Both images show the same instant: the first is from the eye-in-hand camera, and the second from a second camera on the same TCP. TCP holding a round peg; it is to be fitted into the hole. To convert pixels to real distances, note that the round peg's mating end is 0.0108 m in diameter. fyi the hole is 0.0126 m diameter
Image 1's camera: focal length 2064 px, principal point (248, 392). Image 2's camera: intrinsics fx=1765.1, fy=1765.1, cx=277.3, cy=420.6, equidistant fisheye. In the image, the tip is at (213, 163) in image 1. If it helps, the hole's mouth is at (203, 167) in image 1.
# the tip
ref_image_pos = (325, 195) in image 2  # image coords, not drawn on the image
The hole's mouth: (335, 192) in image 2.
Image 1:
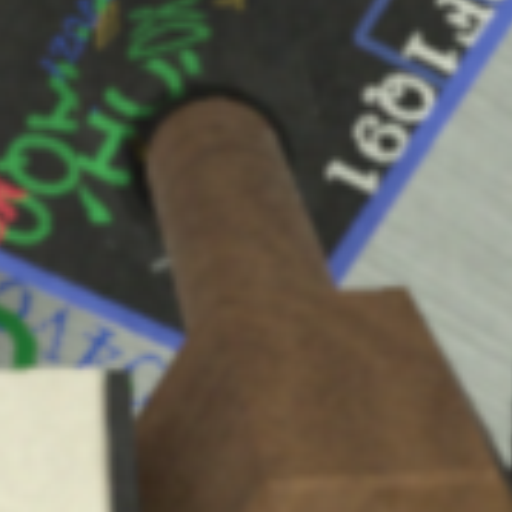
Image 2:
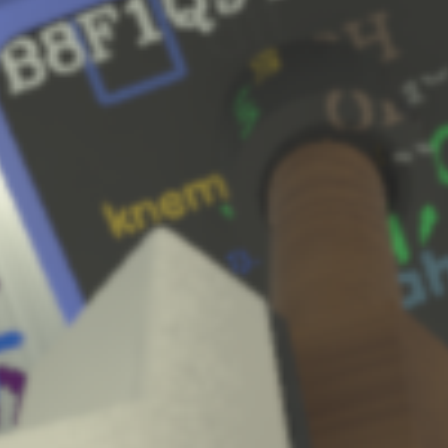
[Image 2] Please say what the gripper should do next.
Tilt the round peg's back end 5° right, pivoting on its tip. Shift the round peg 1 mm right. Then guide it straight in.
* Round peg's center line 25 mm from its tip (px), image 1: (256, 291)
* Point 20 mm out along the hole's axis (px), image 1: (220, 283)
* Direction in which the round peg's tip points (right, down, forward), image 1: [-0.13, -0.46, 0.88]
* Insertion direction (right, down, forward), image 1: [-0.08, -0.52, 0.85]
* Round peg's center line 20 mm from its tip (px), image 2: (335, 284)
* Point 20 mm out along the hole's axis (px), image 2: (365, 277)
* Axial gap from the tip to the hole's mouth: 1 mm
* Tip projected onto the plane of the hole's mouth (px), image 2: (325, 192)
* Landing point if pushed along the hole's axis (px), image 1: (213, 159)
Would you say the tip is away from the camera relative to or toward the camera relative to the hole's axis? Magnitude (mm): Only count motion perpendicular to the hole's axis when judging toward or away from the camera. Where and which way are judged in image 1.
1 mm toward
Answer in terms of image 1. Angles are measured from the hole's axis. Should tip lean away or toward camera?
toward
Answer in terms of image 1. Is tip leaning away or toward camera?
away
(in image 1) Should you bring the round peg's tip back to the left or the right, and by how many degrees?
The right, 4°
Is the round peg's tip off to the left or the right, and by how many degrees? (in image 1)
The left, 4°
